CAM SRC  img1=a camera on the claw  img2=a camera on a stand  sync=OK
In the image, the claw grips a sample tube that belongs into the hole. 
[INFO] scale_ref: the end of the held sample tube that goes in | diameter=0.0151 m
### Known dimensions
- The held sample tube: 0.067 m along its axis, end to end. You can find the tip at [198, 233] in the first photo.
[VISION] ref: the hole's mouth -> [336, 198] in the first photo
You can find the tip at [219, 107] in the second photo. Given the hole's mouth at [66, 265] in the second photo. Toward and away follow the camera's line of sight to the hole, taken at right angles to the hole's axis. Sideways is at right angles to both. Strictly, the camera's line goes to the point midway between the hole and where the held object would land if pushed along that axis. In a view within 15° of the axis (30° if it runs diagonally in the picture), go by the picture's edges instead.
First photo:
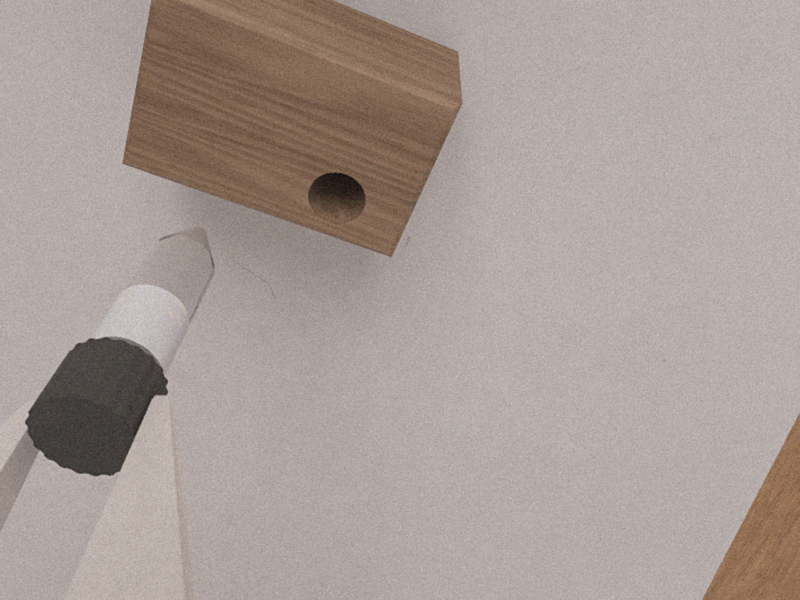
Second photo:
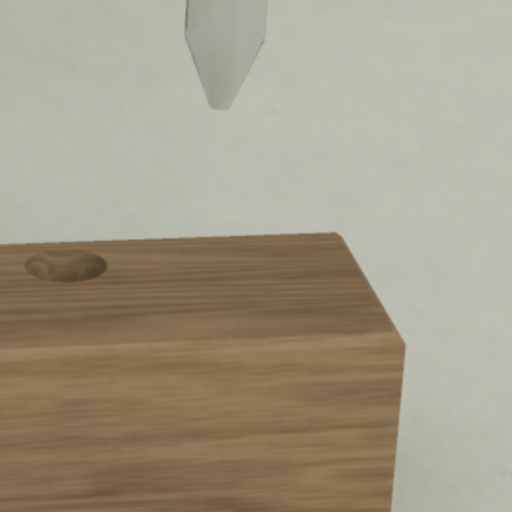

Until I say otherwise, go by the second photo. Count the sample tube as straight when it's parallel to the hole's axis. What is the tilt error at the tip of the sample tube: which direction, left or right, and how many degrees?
Left, 2°
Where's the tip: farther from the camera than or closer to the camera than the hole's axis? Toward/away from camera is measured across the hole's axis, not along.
Farther
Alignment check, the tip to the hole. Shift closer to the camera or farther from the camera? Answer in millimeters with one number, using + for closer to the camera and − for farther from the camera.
9.8
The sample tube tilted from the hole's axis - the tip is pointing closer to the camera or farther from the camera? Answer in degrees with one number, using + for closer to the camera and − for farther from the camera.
0
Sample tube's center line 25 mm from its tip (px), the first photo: [165, 292]
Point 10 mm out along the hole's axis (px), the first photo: [332, 216]
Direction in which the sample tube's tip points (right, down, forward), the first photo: [0.06, -0.58, 0.81]
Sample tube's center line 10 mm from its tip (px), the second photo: [223, 55]
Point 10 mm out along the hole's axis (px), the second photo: [66, 216]
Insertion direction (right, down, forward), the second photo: [-0.03, 0.88, 0.48]
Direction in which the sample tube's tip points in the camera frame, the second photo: [-0.06, 0.88, 0.48]
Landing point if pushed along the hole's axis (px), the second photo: [214, 248]
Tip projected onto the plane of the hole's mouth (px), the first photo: [226, 178]
